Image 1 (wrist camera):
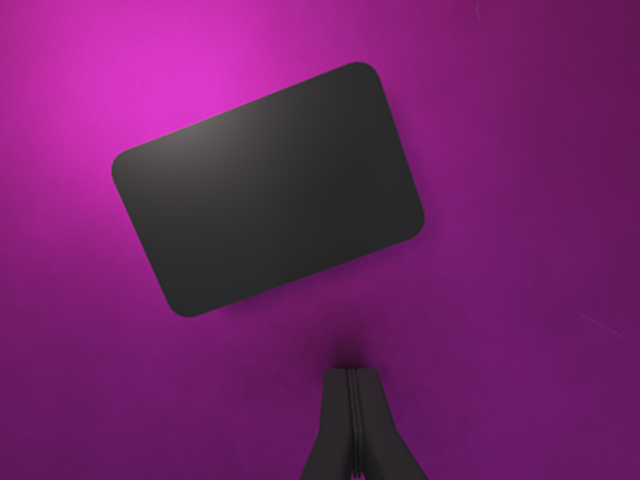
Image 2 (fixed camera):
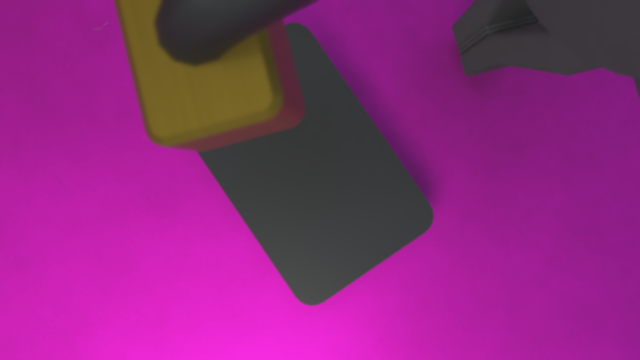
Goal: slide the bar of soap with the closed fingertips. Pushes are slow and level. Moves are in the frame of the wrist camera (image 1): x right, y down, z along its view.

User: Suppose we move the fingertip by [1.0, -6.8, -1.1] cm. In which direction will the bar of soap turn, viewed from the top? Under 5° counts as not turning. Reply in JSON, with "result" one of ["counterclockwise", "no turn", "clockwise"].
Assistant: {"result": "counterclockwise"}

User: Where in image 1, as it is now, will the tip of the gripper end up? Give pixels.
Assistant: [381, 204]
